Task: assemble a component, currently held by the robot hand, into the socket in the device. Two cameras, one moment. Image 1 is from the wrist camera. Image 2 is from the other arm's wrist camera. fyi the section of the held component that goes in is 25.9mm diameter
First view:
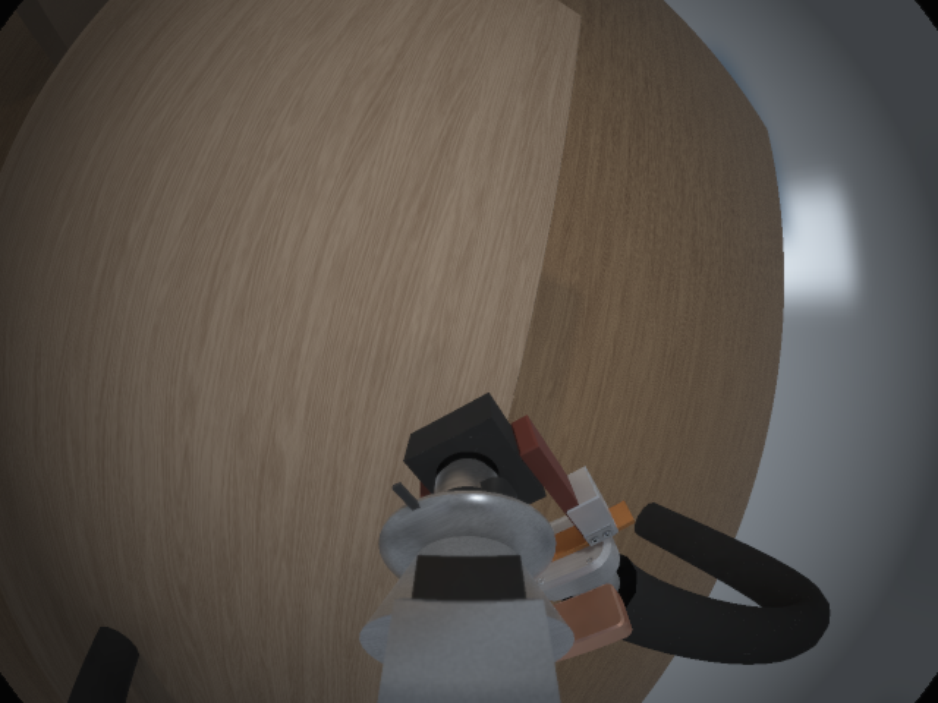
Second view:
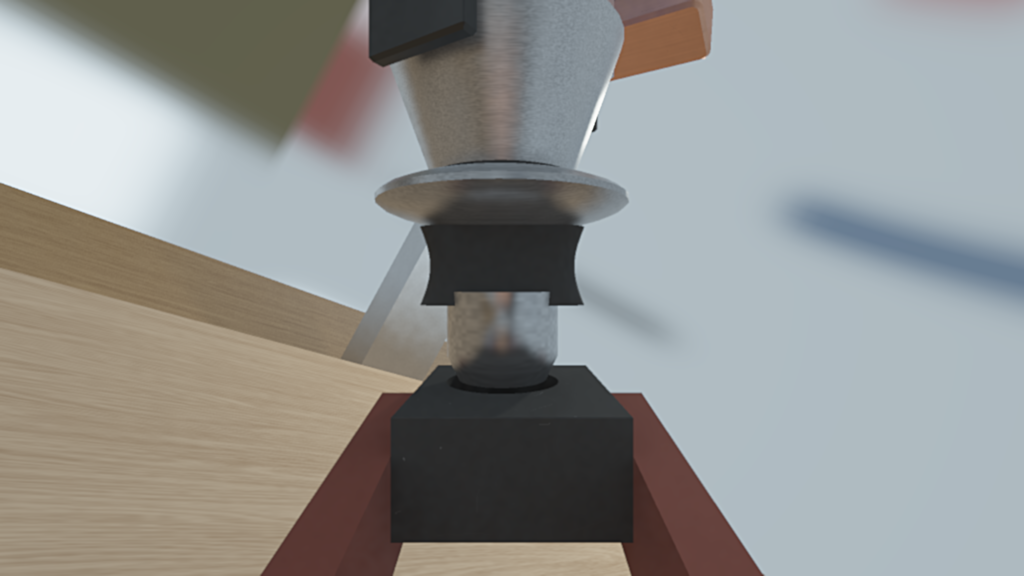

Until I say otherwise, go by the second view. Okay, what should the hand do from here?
It's lined up and straight, so push it straight in.
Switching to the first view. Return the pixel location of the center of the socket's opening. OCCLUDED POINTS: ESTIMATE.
x=467, y=476
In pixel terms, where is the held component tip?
x=467, y=477
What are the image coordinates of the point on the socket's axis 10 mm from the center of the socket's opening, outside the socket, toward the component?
x=467, y=492
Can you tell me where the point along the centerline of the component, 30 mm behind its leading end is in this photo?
x=467, y=531
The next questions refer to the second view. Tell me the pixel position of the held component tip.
x=502, y=377
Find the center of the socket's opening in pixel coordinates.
x=502, y=380
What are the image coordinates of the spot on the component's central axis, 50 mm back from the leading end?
x=502, y=163
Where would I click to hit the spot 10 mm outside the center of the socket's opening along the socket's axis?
x=502, y=337
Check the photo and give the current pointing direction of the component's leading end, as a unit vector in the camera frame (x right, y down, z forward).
[0.00, 1.00, 0.01]
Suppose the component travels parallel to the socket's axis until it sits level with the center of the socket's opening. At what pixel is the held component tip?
x=502, y=380
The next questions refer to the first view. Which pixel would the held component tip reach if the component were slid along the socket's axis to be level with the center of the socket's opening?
x=467, y=476
